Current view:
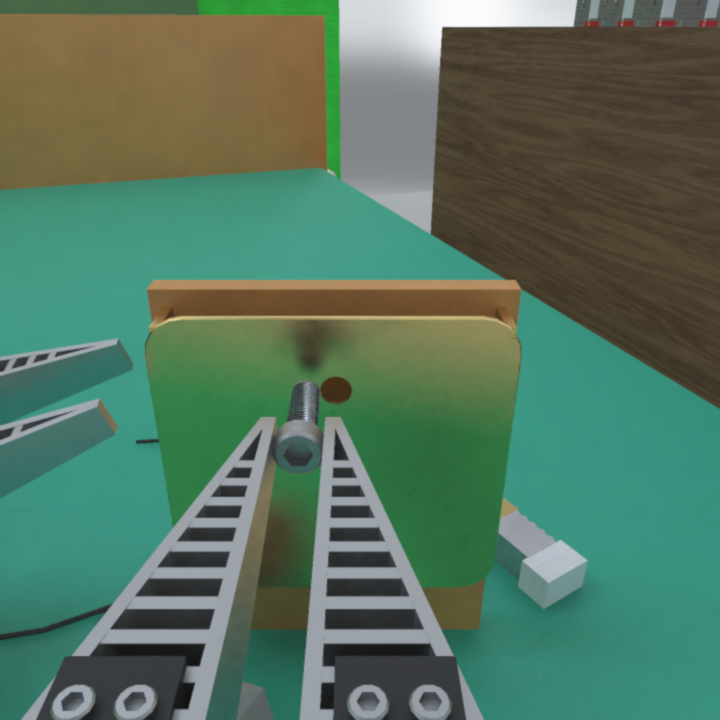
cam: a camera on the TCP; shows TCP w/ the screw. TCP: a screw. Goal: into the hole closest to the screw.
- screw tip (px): (306, 392)
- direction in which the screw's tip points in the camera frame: [0.00, -0.46, 0.89]
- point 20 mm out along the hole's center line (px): (334, 427)
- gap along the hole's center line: 0.010 m
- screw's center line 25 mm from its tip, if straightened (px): (299, 443)
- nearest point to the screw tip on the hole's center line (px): (335, 407)
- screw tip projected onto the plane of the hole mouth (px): (308, 375)
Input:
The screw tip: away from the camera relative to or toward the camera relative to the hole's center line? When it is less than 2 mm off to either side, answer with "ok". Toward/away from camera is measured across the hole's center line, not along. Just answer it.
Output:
toward
